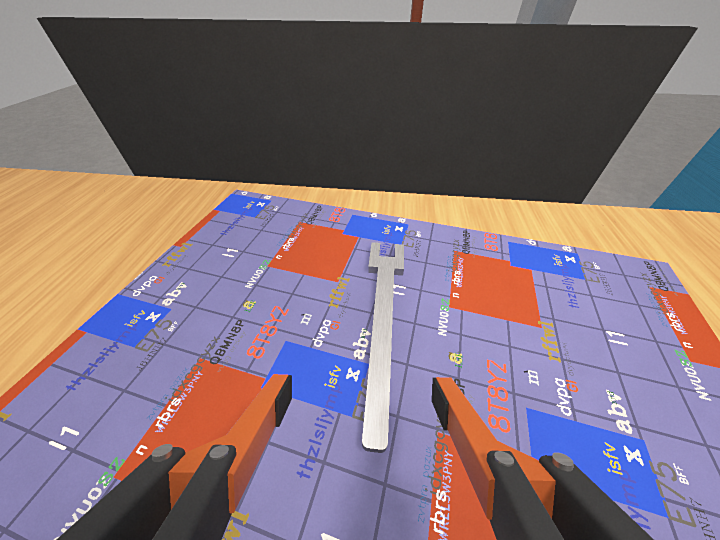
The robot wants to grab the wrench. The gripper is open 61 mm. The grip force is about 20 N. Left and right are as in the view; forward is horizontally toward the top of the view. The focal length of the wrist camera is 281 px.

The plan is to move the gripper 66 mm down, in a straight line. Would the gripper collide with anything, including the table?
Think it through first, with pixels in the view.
Path of the gripper's tip: [361, 387] to [361, 429]
Height above the table: 52 mm to -13 mm
After 49 mm, a finger hits the table at [293, 429].
Answer: Yes.

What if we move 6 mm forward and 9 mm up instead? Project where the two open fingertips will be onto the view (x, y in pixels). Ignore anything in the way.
[290, 364] and [433, 367]

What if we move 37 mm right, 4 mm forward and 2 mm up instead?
[376, 376] and [516, 378]

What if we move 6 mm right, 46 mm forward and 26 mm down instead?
[321, 328] and [420, 330]

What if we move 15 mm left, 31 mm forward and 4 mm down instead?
[274, 329] and [390, 331]
